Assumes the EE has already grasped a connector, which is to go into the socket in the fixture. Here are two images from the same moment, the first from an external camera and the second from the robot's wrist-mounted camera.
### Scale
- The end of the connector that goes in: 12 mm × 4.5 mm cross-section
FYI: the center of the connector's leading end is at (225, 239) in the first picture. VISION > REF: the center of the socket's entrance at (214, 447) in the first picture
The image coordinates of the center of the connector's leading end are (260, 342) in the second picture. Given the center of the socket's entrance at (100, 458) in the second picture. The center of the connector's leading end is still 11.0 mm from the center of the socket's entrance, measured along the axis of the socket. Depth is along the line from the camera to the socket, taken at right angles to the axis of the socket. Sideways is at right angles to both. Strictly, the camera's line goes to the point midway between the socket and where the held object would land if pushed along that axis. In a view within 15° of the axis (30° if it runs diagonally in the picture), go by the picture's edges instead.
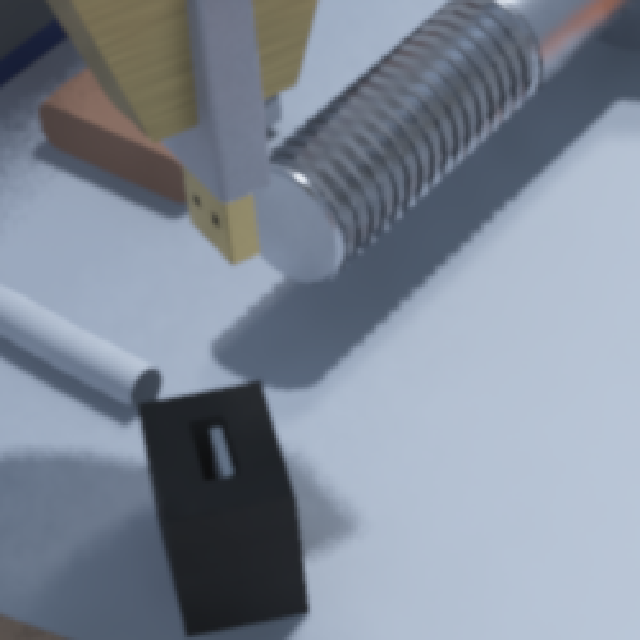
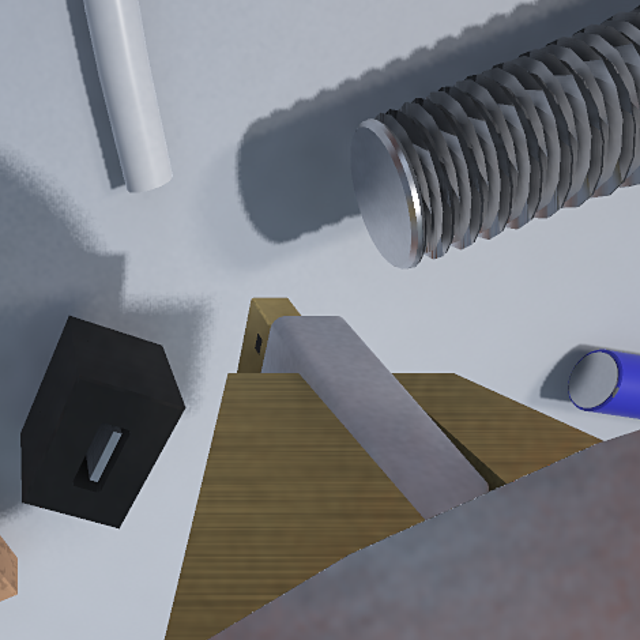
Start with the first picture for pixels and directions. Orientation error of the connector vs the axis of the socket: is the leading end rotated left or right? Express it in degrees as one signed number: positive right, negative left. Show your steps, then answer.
Leading end at (225, 239)
30 mm back along its center line: (200, 42)
If it were straight, that would be at (198, 42)
The difference has a component of 1.4 px right
At about 7.89 px/mm, that's 1.4 / 7.89 = 0.2 mm
Its back end leans asin(0.2 / 30) = 0° that way
Answer: 0

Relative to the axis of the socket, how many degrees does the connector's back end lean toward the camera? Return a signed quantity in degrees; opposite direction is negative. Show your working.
Leading end at (225, 239)
30 mm back along its center line: (200, 42)
If it were straight, that would be at (198, 42)
The difference has a component of 0.5 px toward the camera
At about 4.34 px/mm, that's 0.5 / 4.34 = 0.1 mm
Its back end leans asin(0.1 / 30) = 0° that way
Answer: 0

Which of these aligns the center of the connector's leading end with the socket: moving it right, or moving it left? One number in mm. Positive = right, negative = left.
-5.4

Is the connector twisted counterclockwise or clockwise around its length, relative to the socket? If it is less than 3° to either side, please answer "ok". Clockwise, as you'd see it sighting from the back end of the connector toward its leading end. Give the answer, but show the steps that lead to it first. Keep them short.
Across its leading end, its midline runs from (210, 245) to (239, 233)
Matched to the socket, that would run from (209, 242) to (241, 236)
So it's rolled about 19° counterclockwise
Answer: counterclockwise

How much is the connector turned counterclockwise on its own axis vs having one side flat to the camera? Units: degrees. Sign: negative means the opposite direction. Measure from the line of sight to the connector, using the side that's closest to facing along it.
25

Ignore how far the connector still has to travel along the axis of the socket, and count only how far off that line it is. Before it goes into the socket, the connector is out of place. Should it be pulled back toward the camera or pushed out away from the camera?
Pulled back

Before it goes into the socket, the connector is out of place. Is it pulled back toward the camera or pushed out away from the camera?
Pushed out
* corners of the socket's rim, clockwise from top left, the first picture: (188, 421), (224, 414), (241, 474), (204, 481)
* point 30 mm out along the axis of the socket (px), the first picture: (186, 260)
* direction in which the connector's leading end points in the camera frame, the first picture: [0.06, 0.64, 0.77]
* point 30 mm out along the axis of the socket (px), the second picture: (124, 599)
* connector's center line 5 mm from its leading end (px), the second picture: (271, 361)
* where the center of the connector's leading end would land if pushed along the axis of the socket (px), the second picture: (237, 307)
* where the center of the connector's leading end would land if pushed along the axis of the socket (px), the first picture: (234, 304)

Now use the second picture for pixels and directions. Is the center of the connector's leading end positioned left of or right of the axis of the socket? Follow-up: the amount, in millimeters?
right, 25.3 mm

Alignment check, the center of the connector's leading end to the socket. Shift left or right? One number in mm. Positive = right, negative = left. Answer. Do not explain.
-25.3
